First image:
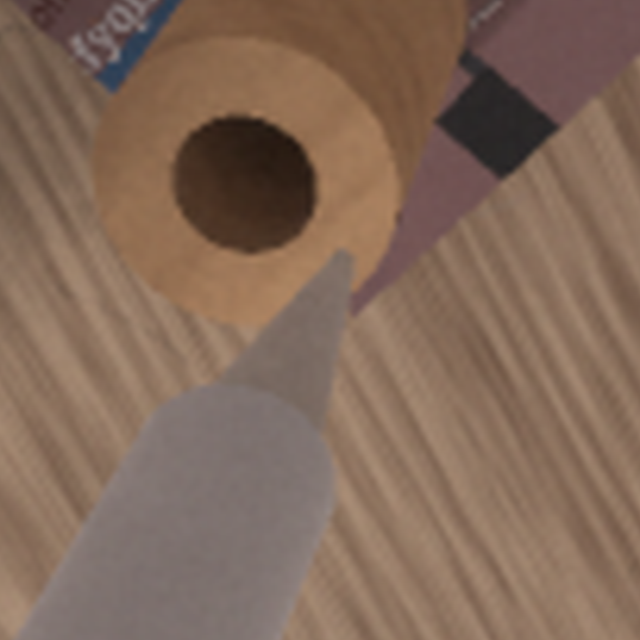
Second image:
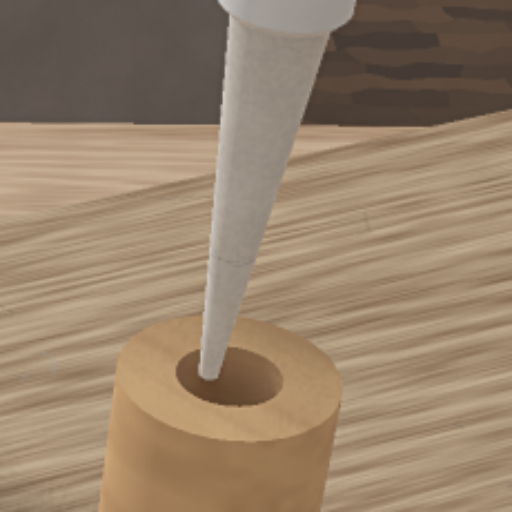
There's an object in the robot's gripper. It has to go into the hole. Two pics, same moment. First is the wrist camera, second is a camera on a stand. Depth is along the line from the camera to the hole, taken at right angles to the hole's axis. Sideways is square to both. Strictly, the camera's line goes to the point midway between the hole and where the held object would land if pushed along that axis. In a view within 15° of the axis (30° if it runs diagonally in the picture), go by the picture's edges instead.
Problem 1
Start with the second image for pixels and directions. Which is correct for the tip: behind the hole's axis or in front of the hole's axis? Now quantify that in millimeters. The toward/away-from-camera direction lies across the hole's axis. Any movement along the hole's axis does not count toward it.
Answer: 10 mm in front
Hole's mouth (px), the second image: [229, 376]
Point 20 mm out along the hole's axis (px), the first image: [197, 272]
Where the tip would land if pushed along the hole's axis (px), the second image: [201, 420]
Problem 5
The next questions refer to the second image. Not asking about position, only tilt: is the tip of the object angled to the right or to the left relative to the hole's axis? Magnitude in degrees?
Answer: 2.4° left
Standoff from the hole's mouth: 6 mm
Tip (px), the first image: [343, 261]
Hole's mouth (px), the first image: [244, 185]
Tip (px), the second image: [208, 374]
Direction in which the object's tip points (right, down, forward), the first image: [0.04, -0.44, 0.90]
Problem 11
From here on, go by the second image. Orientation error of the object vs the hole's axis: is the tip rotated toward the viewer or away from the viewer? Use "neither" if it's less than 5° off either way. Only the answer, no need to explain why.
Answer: neither
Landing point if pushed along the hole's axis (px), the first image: [354, 235]
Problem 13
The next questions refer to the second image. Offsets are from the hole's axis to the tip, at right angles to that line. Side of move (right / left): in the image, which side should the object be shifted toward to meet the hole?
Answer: Right
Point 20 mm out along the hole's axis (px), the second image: [252, 227]
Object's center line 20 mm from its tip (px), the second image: [239, 220]
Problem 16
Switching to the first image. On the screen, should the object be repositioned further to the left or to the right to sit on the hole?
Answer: It should be repositioned further to the left.
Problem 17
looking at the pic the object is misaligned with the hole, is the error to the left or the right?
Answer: to the right
